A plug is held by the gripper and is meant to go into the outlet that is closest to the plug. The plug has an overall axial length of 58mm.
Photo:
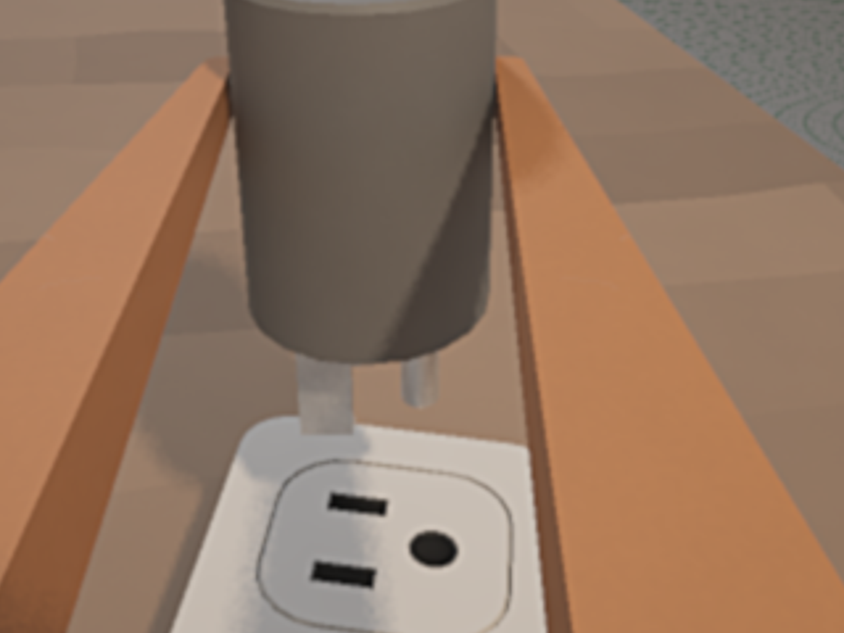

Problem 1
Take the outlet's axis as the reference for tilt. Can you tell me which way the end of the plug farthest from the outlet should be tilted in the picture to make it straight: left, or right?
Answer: Right

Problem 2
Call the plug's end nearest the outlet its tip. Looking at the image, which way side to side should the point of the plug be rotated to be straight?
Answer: Left

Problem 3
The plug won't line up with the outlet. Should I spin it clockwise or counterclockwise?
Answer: Spin it 4.9° clockwise.

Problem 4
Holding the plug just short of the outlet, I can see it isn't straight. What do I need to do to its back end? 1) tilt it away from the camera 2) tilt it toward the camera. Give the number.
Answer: 1

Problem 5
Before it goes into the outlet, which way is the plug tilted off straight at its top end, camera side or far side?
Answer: Camera side

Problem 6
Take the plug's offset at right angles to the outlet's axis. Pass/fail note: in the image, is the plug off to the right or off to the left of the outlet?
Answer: Off to the left
